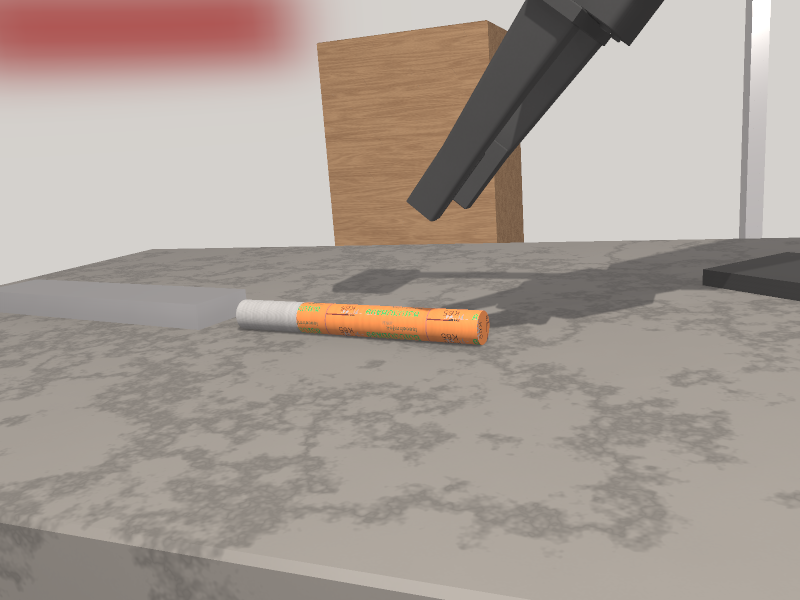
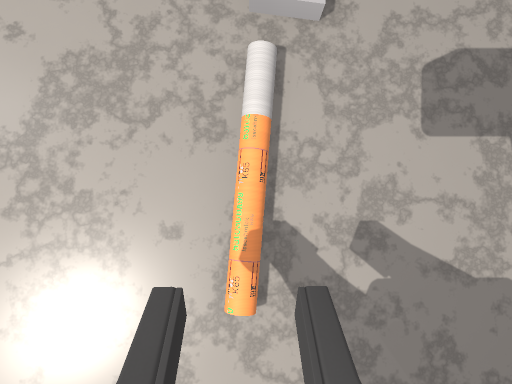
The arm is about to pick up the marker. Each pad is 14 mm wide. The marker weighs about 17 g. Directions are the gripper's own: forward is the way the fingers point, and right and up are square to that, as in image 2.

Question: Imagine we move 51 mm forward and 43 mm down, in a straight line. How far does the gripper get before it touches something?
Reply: About 61 mm

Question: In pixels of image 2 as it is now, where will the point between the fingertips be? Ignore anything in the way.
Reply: [242, 273]

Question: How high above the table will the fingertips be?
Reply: -2 mm

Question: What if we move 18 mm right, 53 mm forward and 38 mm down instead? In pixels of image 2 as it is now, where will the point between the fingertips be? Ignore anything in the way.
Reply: [276, 264]

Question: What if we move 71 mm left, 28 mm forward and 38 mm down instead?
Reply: [86, 305]

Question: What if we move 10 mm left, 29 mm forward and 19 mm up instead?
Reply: [215, 203]

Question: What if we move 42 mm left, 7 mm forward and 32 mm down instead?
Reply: [136, 337]

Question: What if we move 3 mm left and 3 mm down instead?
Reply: [230, 307]

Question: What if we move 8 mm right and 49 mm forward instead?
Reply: [259, 212]

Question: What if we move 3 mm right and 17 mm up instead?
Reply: [251, 265]
